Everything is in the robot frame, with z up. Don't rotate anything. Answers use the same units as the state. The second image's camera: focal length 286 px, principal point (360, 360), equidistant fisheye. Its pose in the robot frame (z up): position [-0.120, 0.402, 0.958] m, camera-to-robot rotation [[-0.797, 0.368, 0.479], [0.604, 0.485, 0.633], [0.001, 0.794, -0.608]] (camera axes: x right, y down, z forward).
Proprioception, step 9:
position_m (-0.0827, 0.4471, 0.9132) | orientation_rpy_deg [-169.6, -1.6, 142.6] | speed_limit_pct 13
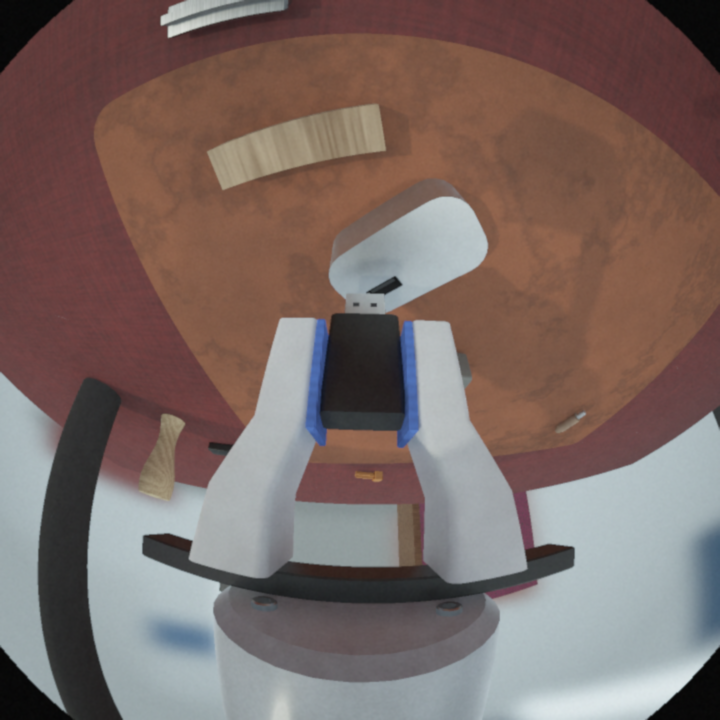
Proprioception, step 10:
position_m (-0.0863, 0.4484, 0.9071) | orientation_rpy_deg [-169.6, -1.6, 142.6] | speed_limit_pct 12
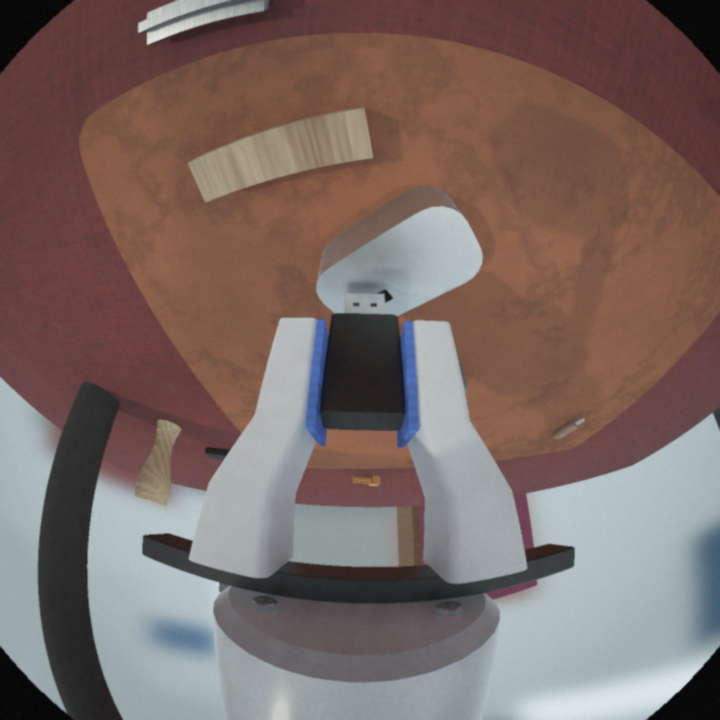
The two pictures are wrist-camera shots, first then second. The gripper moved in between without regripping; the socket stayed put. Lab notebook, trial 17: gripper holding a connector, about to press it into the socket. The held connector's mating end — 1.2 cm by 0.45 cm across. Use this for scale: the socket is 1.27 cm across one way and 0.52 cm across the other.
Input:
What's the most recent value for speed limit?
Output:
12%
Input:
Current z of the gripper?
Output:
0.9071
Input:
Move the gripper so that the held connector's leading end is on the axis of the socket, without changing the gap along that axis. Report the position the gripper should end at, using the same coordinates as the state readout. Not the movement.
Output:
(-0.0863, 0.4535, 0.9071)
